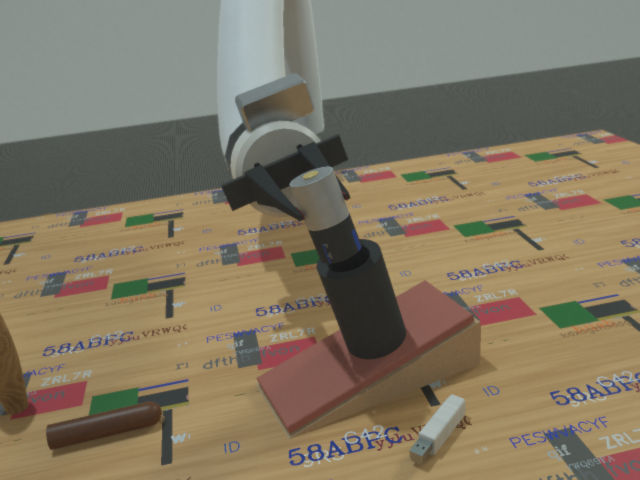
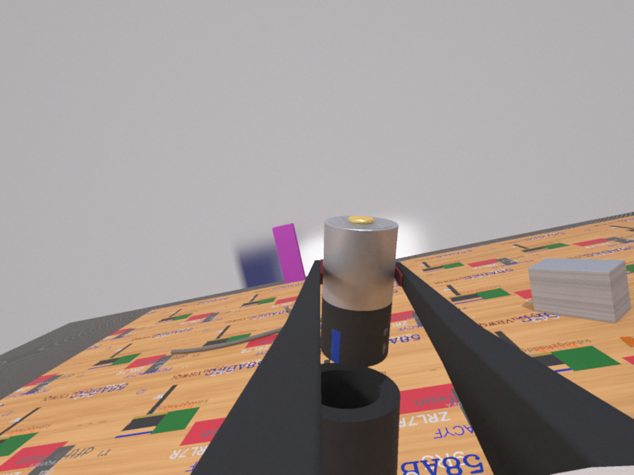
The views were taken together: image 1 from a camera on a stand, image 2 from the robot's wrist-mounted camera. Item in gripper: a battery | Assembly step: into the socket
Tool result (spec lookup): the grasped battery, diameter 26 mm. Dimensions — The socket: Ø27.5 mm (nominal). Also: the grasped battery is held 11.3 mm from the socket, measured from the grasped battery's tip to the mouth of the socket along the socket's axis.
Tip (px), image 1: x=341, y=252
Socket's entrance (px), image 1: x=348, y=258
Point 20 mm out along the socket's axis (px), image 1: x=339, y=231
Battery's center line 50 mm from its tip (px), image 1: x=310, y=176
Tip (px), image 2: x=353, y=348
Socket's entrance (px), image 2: x=342, y=387
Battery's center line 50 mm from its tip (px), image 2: x=361, y=221
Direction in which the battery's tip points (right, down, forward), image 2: [-0.02, 0.97, 0.24]
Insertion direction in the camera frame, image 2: [-0.02, 1.00, 0.08]
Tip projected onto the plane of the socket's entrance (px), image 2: x=353, y=376
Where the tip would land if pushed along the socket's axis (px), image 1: x=346, y=267
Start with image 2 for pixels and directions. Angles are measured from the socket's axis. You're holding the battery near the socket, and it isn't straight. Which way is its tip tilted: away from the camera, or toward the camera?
away
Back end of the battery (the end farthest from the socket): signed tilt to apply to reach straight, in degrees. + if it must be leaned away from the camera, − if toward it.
9°
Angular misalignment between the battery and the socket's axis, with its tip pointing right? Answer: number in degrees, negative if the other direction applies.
-1
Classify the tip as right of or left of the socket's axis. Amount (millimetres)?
Right, 3.8 mm
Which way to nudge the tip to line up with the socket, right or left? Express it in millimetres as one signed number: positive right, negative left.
-3.8
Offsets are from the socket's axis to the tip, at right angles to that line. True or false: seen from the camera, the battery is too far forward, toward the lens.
False
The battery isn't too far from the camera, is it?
Yes, it is.
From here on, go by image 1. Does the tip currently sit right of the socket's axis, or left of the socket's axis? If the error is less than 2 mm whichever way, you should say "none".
Left
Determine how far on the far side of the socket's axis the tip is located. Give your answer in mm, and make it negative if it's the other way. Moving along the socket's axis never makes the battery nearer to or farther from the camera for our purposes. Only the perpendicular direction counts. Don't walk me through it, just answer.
-9.4
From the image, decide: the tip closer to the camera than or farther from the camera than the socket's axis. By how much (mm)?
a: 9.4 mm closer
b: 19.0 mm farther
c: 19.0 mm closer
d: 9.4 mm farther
a
